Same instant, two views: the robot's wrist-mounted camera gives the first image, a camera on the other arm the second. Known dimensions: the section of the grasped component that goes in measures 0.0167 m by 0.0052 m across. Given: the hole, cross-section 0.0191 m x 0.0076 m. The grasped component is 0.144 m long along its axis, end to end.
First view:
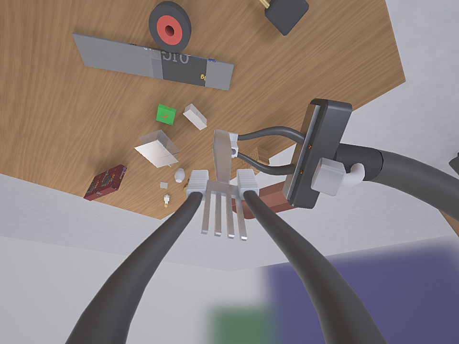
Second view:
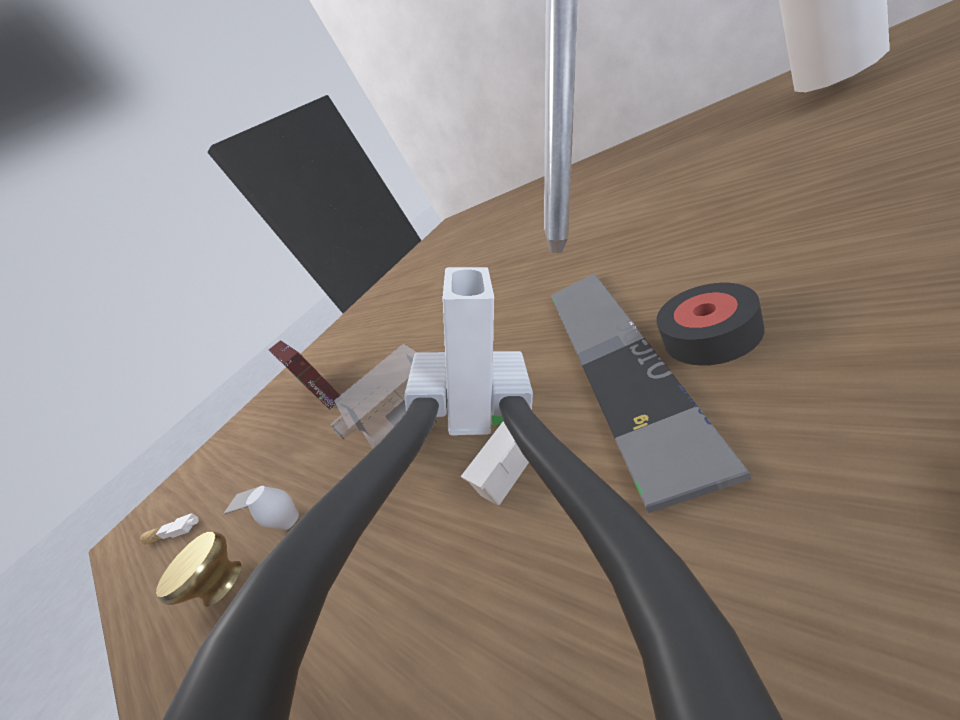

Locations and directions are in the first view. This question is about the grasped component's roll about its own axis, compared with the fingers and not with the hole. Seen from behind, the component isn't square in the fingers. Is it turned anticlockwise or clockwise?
clockwise

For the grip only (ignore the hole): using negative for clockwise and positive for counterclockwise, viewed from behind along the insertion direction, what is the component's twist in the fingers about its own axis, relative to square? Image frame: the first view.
-16°

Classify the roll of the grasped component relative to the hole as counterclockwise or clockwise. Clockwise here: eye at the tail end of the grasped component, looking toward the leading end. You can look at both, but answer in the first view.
Clockwise

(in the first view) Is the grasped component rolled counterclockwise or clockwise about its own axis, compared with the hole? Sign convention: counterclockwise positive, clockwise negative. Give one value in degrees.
-8

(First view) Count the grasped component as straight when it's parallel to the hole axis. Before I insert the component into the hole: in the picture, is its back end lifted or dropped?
Dropped

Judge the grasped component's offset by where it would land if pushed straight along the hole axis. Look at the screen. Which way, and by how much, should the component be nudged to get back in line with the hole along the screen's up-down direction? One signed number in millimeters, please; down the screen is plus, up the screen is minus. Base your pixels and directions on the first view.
+24.2 mm
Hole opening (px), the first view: [228, 151]
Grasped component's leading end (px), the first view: [221, 131]
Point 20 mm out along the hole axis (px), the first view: [229, 157]
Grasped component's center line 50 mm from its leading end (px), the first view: [222, 148]
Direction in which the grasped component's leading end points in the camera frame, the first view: [-0.04, -0.46, 0.88]
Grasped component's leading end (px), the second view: [555, 247]
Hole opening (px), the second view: [467, 281]
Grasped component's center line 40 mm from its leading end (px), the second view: [559, 55]
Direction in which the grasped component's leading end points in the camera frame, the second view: [0.08, 0.86, 0.50]
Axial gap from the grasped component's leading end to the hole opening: 5.3 mm
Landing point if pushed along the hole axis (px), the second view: [553, 267]
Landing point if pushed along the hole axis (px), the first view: [221, 130]
